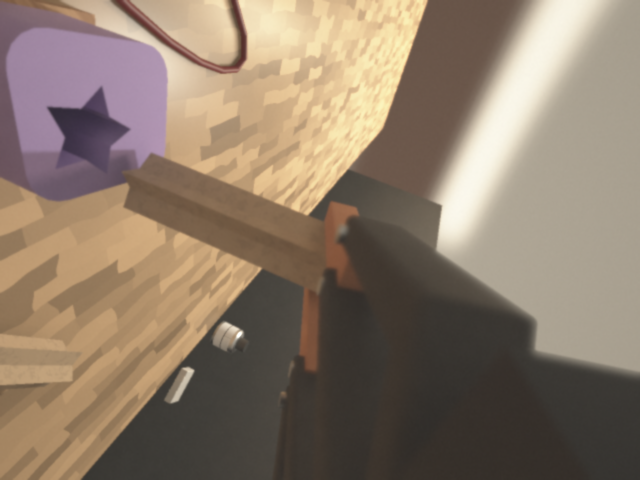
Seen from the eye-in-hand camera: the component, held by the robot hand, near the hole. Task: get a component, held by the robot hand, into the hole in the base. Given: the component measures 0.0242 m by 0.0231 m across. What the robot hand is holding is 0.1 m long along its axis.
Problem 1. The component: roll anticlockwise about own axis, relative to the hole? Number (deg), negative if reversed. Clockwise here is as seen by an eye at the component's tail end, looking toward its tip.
0.0
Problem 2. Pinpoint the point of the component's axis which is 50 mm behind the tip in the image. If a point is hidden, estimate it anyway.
x=252, y=228
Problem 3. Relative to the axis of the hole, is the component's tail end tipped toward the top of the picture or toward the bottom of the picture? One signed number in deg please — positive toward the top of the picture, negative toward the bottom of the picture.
0.8
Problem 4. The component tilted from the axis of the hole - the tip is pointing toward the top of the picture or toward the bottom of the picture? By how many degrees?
down, 0.8°
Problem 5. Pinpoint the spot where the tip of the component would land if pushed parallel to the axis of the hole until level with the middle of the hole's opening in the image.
x=135, y=179
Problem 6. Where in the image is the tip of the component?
x=143, y=182
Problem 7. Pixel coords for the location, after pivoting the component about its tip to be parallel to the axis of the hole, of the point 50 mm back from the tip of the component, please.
x=251, y=230
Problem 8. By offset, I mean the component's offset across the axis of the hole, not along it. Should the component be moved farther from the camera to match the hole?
No
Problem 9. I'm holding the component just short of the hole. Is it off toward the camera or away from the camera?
It's off away from the camera.
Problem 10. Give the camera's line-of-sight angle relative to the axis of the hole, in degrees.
43.0°
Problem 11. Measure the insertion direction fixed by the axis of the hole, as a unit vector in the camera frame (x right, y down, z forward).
[-0.91, -0.39, 0.16]
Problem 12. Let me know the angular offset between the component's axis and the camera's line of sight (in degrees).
51.8°
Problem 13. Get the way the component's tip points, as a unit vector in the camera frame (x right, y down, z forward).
[-0.91, -0.38, 0.15]
